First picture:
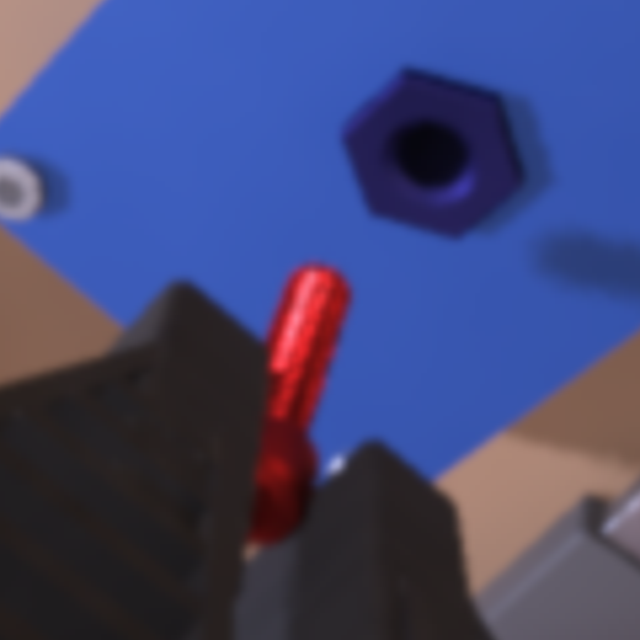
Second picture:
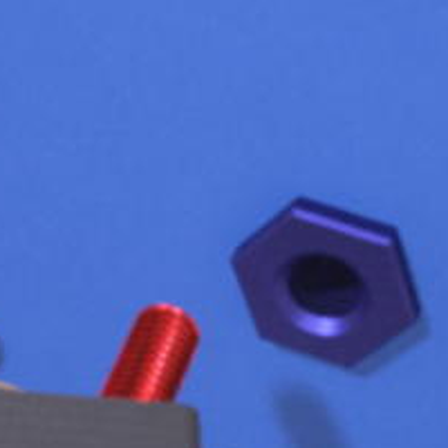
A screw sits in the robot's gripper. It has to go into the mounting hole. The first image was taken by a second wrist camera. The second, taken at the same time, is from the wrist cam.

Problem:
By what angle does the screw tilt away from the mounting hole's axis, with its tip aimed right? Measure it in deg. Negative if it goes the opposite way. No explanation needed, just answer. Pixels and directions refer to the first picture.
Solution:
-3
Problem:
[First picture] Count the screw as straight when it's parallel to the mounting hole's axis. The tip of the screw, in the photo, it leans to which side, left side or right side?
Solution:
left
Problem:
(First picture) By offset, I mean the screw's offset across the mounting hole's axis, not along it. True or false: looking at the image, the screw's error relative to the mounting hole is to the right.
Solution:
False
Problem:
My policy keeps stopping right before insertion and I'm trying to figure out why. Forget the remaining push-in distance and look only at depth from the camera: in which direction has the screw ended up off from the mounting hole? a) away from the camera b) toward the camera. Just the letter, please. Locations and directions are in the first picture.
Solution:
a
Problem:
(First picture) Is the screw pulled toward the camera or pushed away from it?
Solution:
pushed
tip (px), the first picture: [319, 290]
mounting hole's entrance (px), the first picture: [429, 162]
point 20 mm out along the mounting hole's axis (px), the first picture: [383, 279]
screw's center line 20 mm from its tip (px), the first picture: [269, 433]
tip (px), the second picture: [168, 329]
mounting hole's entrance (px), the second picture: [321, 294]
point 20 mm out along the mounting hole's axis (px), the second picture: [257, 441]
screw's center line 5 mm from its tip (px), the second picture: [150, 368]
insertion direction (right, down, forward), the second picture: [0.34, -0.70, 0.62]
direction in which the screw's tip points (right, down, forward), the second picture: [0.31, -0.74, 0.59]
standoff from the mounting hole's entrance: 11.5 mm
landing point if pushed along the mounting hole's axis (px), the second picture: [209, 250]
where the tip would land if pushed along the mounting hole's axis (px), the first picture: [349, 224]
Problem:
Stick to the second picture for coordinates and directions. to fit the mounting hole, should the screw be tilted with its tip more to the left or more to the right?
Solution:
right
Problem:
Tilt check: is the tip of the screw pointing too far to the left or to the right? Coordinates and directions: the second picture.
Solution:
left
